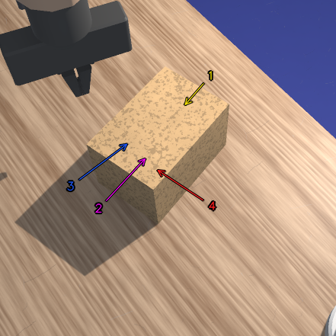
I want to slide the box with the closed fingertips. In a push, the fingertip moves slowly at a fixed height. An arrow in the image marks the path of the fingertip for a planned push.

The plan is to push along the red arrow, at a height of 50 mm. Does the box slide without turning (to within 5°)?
No

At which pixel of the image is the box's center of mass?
[161, 144]

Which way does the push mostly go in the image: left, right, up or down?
left
